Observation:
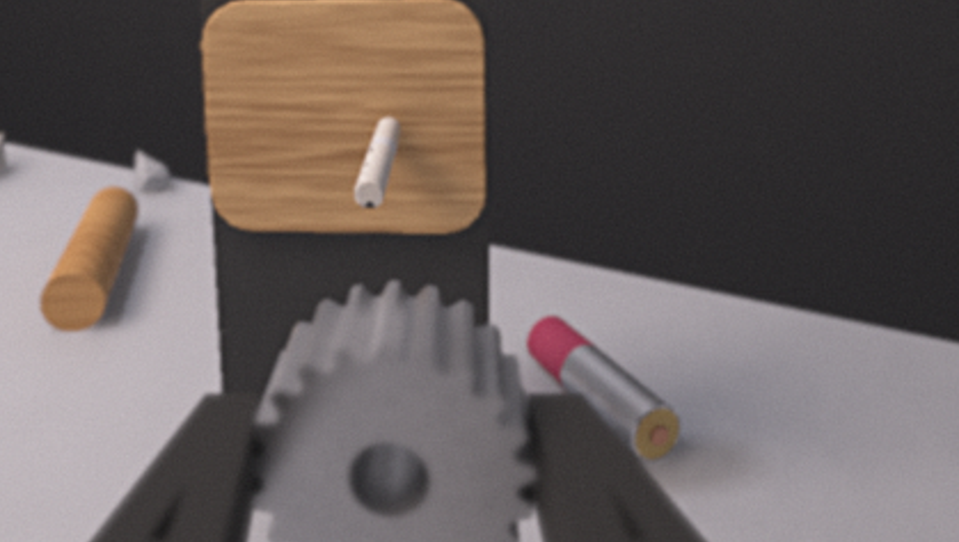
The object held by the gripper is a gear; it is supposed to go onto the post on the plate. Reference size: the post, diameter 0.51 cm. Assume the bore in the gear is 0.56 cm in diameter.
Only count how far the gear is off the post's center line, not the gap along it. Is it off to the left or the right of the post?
right
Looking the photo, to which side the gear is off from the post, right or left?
Right
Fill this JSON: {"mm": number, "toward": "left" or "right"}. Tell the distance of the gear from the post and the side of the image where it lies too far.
{"mm": 8.0, "toward": "right"}
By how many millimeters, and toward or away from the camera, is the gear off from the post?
14.8 mm toward the camera.
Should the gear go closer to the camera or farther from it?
Farther
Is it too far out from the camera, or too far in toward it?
Too far in toward the camera, 14.8 mm.
